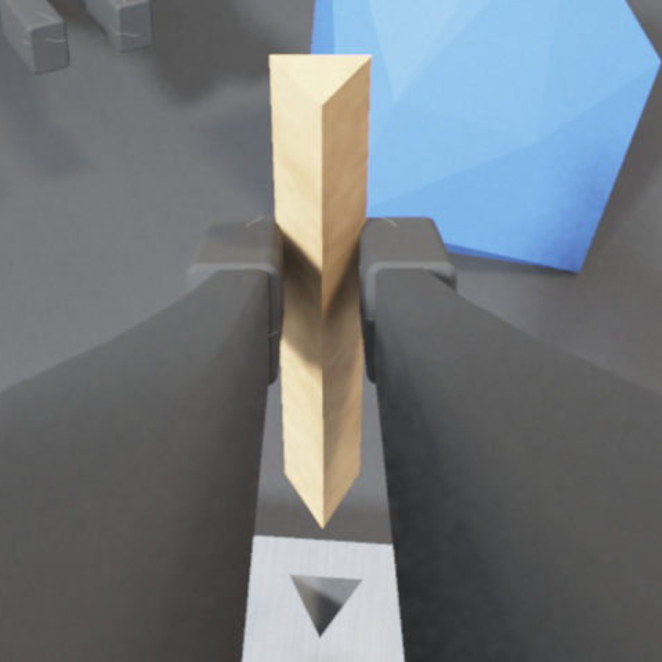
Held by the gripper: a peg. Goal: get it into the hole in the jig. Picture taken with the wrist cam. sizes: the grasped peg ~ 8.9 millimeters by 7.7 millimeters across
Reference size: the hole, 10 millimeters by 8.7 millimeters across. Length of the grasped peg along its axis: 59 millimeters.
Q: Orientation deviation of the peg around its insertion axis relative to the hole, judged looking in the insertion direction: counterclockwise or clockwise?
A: counterclockwise
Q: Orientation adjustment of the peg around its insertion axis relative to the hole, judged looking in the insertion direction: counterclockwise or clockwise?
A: clockwise
